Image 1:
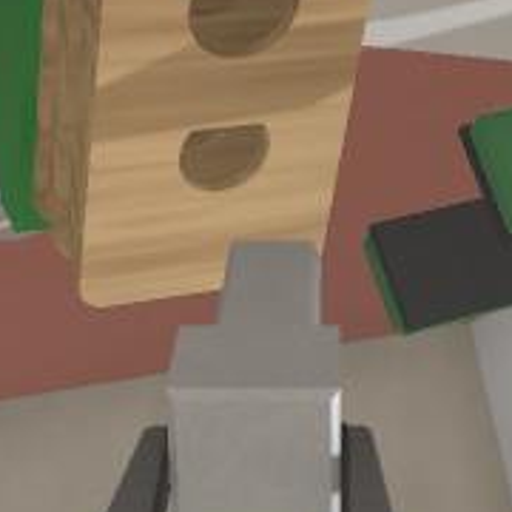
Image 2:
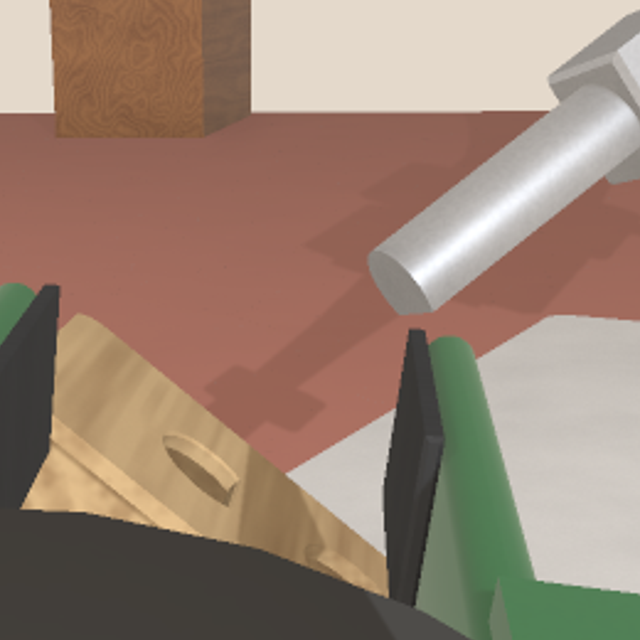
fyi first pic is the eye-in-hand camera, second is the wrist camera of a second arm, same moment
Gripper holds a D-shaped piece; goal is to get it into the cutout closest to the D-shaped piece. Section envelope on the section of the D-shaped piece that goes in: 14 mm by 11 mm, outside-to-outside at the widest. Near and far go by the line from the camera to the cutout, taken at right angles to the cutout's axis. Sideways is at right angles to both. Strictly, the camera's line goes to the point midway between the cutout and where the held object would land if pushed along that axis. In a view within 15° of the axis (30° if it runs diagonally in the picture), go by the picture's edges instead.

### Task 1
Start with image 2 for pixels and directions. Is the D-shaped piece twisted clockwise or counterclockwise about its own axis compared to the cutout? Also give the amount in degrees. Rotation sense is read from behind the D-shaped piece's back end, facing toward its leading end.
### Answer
6 deg counterclockwise
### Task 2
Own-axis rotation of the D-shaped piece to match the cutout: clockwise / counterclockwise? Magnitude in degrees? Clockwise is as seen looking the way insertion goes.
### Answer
6 deg clockwise
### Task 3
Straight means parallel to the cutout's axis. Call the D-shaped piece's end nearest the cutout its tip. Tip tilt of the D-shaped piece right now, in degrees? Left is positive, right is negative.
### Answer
+10°
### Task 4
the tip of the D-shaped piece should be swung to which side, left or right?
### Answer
right
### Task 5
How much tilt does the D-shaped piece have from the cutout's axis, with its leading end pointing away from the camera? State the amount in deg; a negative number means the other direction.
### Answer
-29
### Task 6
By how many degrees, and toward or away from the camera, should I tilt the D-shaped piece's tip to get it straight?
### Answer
29 degrees, away from the camera.
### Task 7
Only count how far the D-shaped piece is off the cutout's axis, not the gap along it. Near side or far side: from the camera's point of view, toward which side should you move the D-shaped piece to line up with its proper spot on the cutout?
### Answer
Near side
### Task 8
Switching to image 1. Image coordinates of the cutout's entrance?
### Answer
(224, 153)
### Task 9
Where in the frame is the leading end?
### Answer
(273, 265)
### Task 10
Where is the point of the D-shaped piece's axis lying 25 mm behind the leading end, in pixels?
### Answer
(266, 337)
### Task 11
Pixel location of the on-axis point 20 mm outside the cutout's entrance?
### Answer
(270, 221)
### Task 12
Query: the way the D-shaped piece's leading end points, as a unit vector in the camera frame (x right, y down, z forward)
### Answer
[0.00, -0.39, 0.92]
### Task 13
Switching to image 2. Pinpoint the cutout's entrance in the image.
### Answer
(207, 470)
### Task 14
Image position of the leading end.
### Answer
(400, 291)
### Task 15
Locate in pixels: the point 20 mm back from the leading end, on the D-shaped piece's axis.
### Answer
(504, 208)
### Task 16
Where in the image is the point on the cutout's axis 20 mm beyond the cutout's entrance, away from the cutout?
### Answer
(296, 369)
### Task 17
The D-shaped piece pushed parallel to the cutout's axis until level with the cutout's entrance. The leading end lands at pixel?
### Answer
(237, 475)
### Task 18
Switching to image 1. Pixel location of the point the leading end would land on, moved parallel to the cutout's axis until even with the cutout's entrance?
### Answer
(186, 134)
